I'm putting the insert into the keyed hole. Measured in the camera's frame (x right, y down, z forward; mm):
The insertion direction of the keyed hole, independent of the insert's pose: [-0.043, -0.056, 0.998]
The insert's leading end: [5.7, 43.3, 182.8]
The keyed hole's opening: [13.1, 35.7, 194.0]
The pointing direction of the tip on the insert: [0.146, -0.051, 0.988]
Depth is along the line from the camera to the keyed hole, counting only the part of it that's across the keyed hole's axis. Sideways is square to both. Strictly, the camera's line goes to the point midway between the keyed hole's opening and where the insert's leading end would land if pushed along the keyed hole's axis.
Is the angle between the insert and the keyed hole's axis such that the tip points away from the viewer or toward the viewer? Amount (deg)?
away, 3.9°

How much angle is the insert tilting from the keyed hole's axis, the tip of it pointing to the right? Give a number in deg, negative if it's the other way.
10.2

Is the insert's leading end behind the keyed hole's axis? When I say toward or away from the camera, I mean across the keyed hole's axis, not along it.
yes

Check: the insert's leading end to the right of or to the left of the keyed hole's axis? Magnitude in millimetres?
left, 9.8 mm
